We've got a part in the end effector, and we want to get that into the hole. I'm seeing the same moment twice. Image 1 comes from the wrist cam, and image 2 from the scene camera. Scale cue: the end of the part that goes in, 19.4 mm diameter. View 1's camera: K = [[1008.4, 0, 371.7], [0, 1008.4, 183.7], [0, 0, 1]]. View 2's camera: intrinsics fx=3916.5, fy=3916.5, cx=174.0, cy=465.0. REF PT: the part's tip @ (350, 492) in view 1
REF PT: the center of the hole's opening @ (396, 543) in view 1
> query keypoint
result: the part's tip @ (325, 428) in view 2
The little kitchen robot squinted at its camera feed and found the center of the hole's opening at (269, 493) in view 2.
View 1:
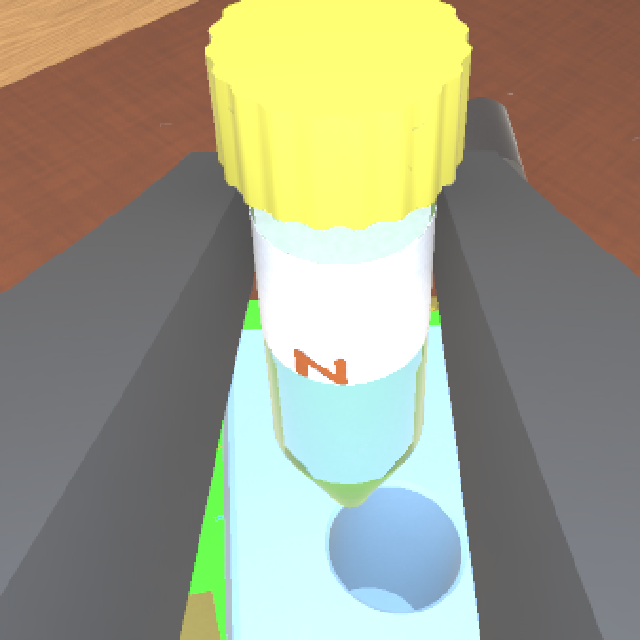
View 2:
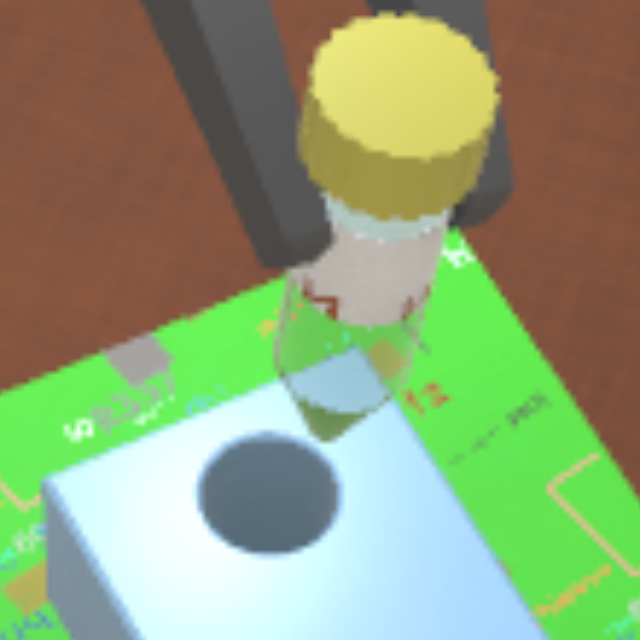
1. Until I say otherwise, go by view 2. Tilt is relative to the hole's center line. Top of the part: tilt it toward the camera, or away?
Toward
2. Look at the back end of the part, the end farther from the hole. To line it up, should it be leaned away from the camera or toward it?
Toward it
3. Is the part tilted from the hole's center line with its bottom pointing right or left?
left
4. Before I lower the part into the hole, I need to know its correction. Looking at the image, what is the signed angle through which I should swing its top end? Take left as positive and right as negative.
5.8°
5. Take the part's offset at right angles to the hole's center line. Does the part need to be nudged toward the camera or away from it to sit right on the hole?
Toward it
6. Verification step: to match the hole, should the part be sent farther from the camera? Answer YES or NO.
NO
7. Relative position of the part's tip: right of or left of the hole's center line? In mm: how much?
right, 7.5 mm
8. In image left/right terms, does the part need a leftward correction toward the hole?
Yes
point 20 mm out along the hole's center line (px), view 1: (414, 468)
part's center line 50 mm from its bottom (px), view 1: (343, 237)
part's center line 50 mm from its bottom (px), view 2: (375, 209)
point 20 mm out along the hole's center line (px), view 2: (272, 417)
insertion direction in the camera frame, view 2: [0.00, 0.54, 0.84]
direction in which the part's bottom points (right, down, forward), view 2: [-0.10, 0.57, 0.81]
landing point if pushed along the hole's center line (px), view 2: (322, 477)
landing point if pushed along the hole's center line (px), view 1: (341, 540)
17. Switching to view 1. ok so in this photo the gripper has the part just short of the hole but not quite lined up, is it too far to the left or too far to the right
too far to the left
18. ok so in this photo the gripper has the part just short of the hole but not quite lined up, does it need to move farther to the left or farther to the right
farther to the right
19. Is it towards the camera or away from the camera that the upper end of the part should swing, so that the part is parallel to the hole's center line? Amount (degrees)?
away, 1.4°
